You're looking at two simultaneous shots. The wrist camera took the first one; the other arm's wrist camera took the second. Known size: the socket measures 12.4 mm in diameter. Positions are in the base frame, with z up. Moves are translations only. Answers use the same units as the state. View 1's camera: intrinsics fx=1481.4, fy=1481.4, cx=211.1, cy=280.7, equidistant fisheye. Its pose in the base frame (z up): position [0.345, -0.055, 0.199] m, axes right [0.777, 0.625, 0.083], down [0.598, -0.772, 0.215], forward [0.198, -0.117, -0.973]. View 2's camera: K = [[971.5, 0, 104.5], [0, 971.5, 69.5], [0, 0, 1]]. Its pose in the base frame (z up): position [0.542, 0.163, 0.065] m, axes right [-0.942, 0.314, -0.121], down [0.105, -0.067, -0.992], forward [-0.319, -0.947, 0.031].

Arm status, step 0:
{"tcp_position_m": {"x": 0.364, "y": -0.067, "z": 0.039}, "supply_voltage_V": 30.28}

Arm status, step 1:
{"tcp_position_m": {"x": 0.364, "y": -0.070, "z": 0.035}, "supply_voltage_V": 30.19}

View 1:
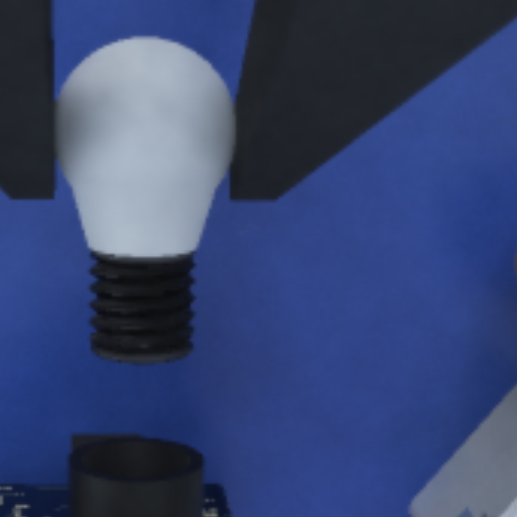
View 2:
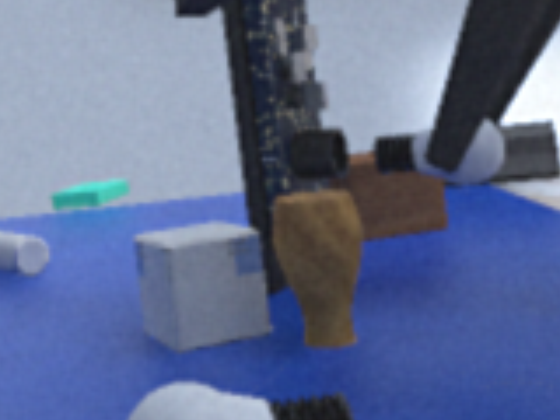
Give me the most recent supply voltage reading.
30.19 V

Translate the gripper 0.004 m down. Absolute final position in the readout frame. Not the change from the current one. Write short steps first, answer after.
Now at {"x": 0.364, "y": -0.070, "z": 0.035}
Move by {"x": 0.000, "y": 0.000, "z": -0.004}
x: 0.364 + 0.000 = 0.364
y: -0.070 + 0.000 = -0.070
z: 0.035 - 0.004 = 0.031
Final answer: {"x": 0.364, "y": -0.070, "z": 0.031}
